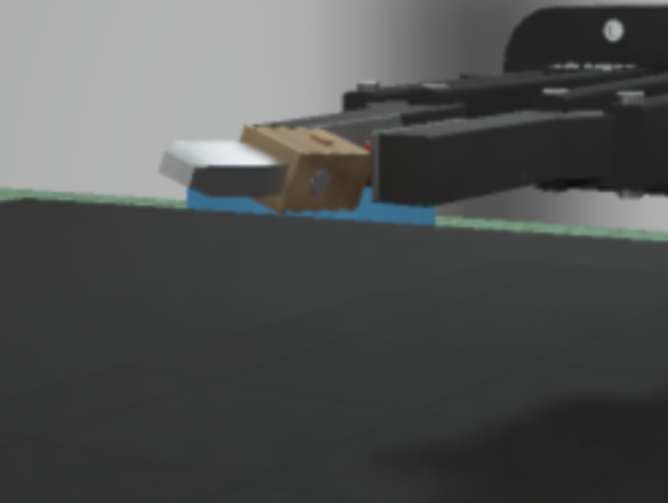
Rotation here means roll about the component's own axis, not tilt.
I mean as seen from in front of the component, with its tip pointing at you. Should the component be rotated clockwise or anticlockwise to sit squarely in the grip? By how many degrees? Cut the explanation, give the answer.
18.2 deg anticlockwise
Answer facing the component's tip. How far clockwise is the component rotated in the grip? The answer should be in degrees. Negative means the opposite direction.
18.2
